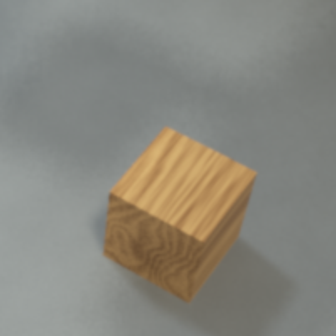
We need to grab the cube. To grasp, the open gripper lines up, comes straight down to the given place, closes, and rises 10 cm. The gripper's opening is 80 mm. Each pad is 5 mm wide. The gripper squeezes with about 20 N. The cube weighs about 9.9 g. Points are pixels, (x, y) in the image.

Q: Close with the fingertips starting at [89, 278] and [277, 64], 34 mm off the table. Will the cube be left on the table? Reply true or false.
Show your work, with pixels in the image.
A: Way in: clear.
Between the pads: nothing. They close 9 mm short of it.
Answer: true
